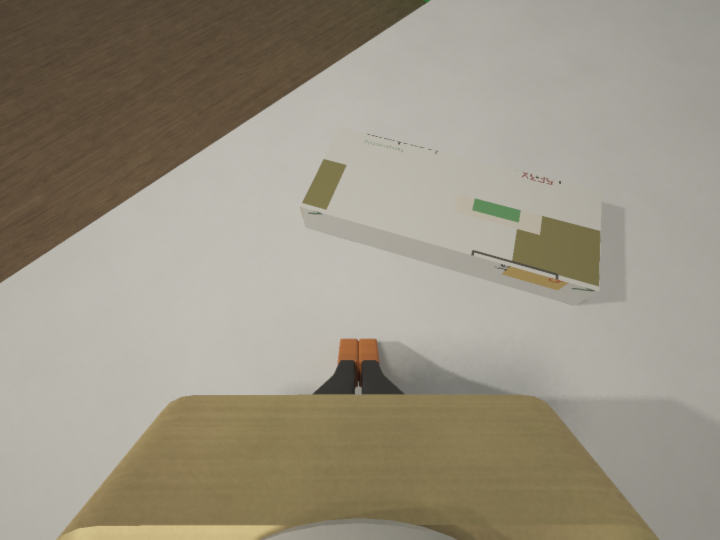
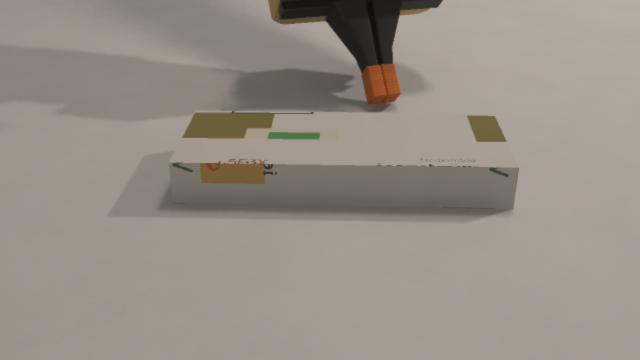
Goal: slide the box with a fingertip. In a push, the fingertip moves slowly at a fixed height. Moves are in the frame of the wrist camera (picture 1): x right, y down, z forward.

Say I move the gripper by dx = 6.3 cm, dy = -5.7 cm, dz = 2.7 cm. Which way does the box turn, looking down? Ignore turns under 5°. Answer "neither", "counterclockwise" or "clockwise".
counterclockwise

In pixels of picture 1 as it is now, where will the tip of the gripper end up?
(469, 238)
